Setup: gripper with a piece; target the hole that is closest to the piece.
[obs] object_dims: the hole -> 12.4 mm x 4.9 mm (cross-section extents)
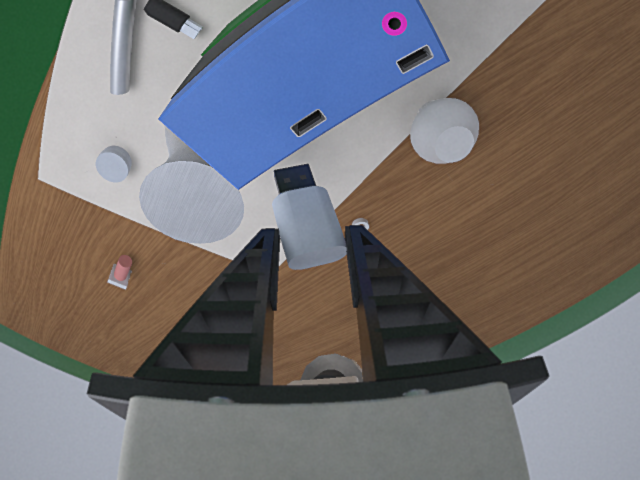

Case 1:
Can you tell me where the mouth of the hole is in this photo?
x=308, y=123
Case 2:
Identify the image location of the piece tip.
x=291, y=170
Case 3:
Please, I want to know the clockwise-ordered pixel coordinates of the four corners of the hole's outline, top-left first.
x=290, y=127, x=318, y=109, x=326, y=118, x=298, y=136
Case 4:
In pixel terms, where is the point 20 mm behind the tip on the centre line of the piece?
x=306, y=218
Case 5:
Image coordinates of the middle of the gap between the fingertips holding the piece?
x=312, y=232
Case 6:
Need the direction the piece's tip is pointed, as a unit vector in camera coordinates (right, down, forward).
[-0.27, -0.84, 0.46]
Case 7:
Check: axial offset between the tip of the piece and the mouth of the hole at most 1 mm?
no
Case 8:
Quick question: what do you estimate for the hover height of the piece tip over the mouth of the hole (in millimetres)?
17.8
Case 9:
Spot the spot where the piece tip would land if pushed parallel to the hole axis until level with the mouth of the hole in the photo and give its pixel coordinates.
x=290, y=143
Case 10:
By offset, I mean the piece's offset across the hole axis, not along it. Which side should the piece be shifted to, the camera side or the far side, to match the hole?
The camera side, 8.4 mm.
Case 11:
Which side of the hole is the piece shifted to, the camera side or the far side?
The far side, 8.4 mm.
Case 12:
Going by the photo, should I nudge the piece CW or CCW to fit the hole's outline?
Nudge it 35.1° CCW.
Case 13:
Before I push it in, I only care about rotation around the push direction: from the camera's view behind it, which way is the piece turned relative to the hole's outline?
Clockwise
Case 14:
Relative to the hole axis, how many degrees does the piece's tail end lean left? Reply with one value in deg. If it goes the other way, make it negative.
-11.5
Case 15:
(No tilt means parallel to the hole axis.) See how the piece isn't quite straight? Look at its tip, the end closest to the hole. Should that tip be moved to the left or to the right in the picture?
Right
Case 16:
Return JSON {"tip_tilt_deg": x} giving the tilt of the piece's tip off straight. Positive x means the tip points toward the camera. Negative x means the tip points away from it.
{"tip_tilt_deg": 13.6}
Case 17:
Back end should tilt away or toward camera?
toward
